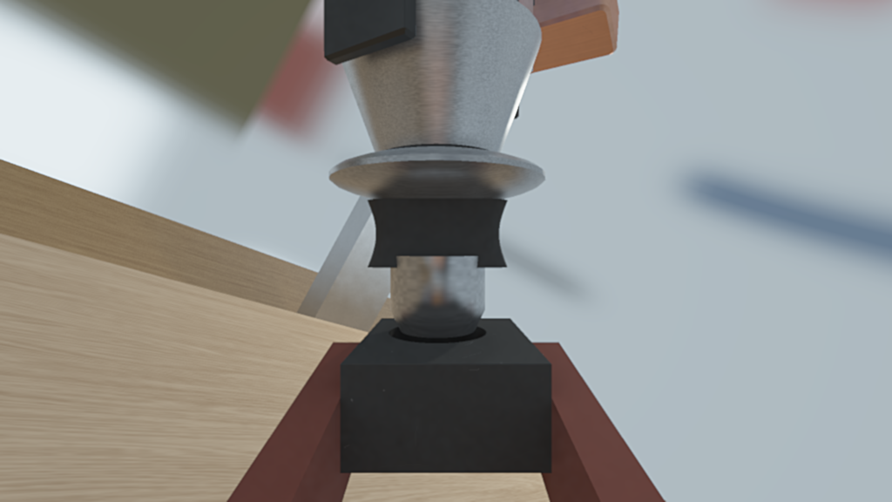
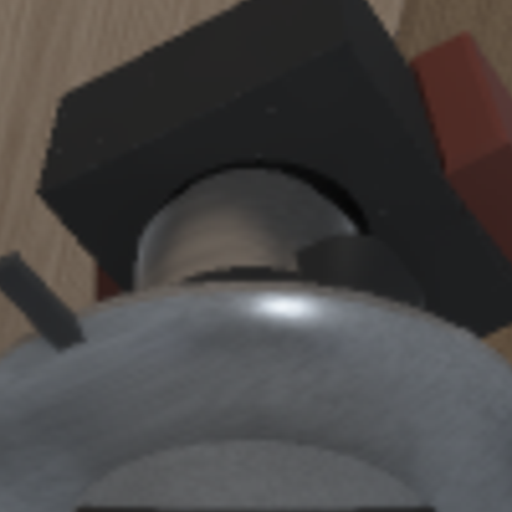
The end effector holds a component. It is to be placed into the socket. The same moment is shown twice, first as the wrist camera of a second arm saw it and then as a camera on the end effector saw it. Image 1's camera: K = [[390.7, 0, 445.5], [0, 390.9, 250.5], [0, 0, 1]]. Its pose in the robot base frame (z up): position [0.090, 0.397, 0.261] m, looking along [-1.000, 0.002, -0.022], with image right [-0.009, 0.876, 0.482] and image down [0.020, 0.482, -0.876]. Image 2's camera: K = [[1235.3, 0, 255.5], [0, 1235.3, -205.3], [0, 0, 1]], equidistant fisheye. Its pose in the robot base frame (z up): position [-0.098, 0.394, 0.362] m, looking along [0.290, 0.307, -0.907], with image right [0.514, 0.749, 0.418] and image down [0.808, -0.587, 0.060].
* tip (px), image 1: (437, 329)
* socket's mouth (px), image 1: (437, 331)
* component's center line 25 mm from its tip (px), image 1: (437, 237)
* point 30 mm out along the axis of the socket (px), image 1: (437, 219)
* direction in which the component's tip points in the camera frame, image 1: [0.00, 1.00, 0.01]
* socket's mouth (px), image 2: (260, 247)
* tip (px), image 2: (251, 236)
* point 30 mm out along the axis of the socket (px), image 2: (261, 434)
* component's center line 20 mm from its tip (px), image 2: (250, 355)
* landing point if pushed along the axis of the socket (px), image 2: (251, 235)
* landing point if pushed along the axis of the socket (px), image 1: (437, 329)
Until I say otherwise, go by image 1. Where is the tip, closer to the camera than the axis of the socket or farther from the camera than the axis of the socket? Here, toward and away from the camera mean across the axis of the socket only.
farther
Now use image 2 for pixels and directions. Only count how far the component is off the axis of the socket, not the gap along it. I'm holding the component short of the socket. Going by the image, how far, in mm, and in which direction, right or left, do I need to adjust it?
1.1 mm, right
